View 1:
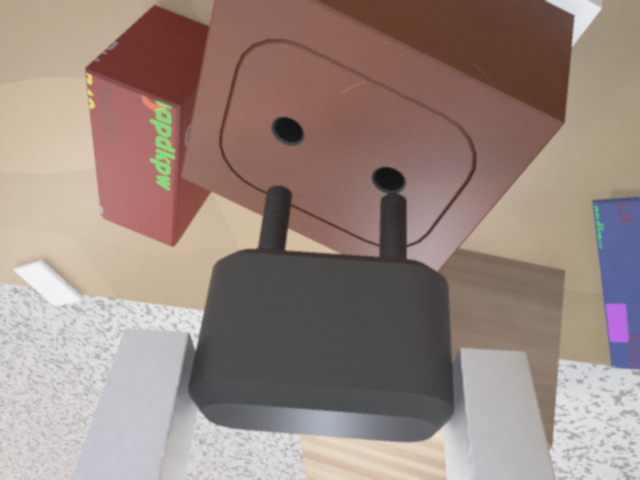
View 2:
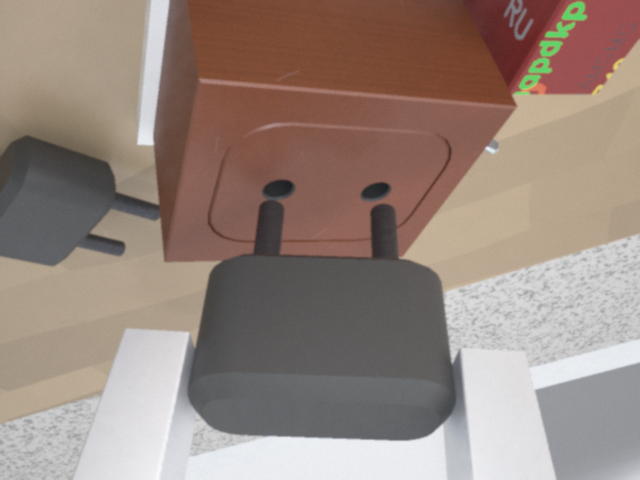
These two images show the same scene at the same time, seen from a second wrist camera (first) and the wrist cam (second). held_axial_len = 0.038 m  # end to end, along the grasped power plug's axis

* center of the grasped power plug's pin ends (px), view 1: [336, 195]
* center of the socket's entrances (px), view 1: [338, 156]
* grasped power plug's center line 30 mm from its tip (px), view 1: [323, 365]
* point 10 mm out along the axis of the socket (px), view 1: [319, 194]
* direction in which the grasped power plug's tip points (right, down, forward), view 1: [0.08, -0.83, 0.55]
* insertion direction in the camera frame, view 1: [0.31, -0.70, 0.64]
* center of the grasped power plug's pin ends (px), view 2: [327, 208]
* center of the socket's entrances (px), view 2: [328, 191]
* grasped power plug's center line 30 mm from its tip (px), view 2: [322, 365]
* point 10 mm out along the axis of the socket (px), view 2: [341, 237]
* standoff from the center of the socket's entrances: 5.9 mm
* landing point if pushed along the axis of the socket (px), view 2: [320, 181]
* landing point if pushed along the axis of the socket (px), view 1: [346, 173]

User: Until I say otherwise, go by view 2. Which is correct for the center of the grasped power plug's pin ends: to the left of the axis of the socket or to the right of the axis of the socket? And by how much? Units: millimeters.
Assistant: left, 1.0 mm

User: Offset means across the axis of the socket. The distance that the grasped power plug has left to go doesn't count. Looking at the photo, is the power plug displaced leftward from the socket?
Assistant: Yes

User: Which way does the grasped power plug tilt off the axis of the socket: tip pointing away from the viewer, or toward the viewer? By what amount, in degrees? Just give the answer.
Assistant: away, 11 deg

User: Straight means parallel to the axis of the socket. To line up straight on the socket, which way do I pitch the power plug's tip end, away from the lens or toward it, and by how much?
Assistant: Toward the lens, 11°

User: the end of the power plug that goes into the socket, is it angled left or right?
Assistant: right

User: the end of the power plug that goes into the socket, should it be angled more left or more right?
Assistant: left

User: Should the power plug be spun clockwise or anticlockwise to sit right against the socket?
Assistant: clockwise

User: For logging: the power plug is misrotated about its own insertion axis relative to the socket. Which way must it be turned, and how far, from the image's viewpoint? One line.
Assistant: clockwise 16 degrees

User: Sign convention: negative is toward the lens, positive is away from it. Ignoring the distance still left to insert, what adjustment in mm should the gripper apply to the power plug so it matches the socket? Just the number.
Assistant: 3.5

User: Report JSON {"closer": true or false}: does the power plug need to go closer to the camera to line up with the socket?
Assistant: {"closer": false}

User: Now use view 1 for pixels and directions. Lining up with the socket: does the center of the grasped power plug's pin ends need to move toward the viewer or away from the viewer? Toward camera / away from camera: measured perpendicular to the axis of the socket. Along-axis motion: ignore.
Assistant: toward
